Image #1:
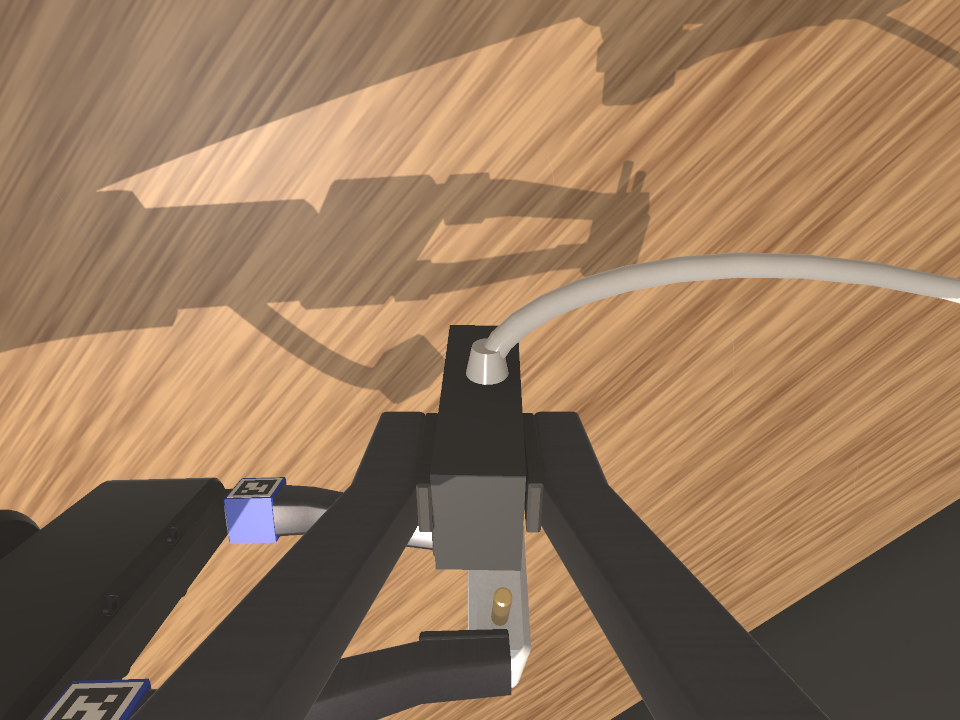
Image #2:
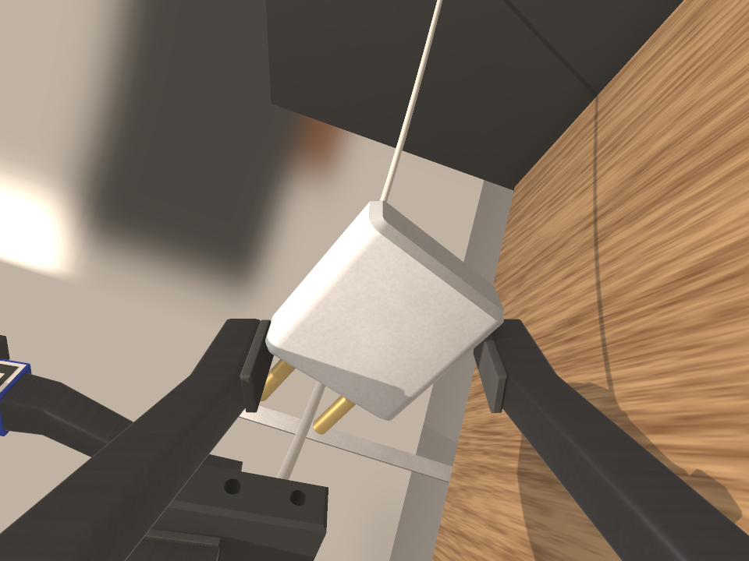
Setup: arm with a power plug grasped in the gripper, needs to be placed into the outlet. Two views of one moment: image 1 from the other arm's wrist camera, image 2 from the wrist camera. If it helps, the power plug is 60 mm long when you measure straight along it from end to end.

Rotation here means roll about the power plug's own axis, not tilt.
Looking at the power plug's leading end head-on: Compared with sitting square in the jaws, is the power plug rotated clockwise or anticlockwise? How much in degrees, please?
Anticlockwise, 0.7°
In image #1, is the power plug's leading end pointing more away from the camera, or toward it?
Toward
